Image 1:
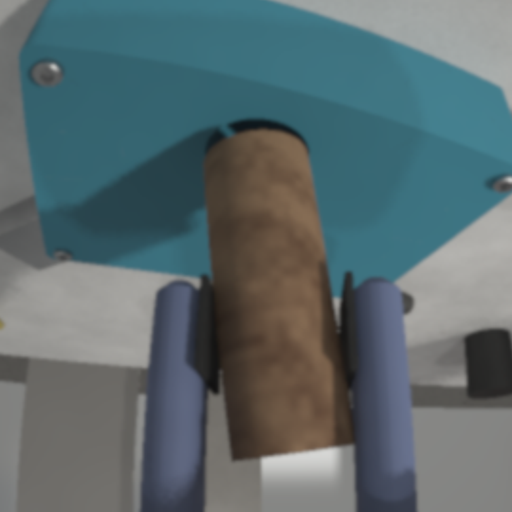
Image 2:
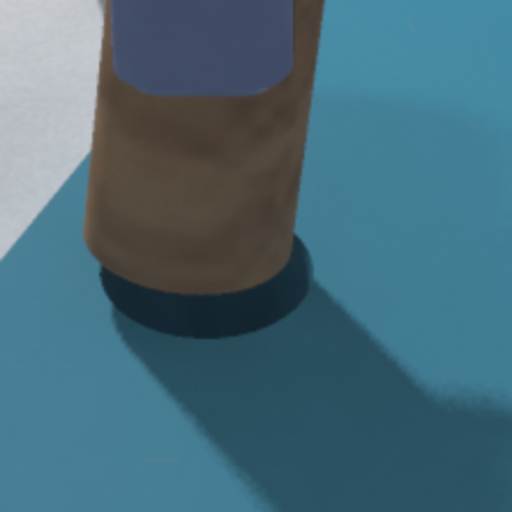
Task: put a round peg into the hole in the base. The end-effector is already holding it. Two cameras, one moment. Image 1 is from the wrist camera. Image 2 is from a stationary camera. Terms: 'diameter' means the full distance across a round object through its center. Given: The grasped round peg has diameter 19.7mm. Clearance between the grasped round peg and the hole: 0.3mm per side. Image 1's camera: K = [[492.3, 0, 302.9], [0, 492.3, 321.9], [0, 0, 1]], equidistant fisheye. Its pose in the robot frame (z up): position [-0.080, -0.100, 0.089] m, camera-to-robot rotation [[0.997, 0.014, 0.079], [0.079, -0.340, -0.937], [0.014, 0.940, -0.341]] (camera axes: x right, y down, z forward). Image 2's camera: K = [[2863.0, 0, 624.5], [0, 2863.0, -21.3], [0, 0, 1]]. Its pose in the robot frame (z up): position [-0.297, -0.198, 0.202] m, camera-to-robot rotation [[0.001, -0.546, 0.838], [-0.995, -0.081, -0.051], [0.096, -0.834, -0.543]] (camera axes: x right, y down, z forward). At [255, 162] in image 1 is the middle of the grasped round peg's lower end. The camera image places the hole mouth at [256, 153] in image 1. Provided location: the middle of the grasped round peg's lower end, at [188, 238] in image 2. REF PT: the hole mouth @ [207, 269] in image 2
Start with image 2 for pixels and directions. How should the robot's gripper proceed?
Tilt the round peg's back end 5° left and 7° toward the camera, pivoting on its tip. Move the round peg 2 mm right. Then push it straight in.
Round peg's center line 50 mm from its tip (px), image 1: [292, 437]
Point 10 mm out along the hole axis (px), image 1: [255, 195]
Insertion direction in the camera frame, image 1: [-0.01, -0.94, 0.34]
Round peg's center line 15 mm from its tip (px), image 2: [204, 99]
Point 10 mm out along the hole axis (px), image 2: [208, 186]
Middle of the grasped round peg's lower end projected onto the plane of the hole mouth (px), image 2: [187, 268]
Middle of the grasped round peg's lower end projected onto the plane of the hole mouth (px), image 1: [256, 147]
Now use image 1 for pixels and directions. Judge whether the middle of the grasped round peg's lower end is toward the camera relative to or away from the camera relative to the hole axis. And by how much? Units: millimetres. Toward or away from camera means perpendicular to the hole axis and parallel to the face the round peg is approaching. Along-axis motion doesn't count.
Toward, 2 mm
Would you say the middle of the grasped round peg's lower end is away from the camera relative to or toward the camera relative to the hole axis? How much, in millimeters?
Toward, 2 mm
